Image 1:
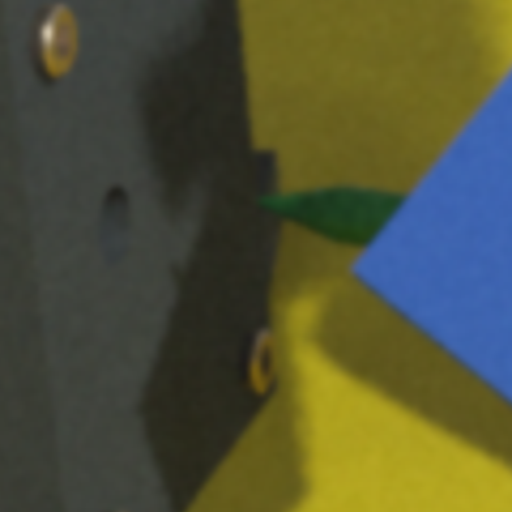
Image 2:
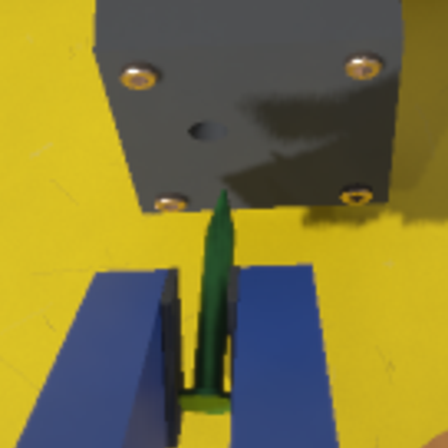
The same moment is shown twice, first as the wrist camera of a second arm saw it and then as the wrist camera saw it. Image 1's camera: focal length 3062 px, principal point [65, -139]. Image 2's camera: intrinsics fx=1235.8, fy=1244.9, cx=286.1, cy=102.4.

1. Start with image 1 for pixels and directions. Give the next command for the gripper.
Swing the grasped nail's rear end 4 deg up in the image and 4 deg away from the camera, pivoting on its tip. Move the grasped nail 2.6 mm down in the image and 1.4 mm toward the camera. Then push it straight in.
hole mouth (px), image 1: [114, 226]
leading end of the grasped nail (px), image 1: [260, 201]
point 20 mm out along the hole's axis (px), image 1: [371, 246]
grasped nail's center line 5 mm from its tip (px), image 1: [322, 211]
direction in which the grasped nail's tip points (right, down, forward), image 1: [-0.87, -0.08, 0.48]
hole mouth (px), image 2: [208, 131]
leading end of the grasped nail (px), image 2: [224, 190]
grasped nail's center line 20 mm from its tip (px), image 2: [213, 324]
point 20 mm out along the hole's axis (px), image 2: [209, 255]
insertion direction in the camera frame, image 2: [-0.04, -0.86, 0.50]
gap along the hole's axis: 10.8 mm
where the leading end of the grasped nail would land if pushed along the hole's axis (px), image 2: [223, 125]
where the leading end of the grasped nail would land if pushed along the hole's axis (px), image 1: [124, 192]
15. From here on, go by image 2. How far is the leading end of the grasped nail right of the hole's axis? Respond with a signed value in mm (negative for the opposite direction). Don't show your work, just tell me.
+2.2
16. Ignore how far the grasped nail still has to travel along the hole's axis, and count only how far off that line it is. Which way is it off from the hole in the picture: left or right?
Right
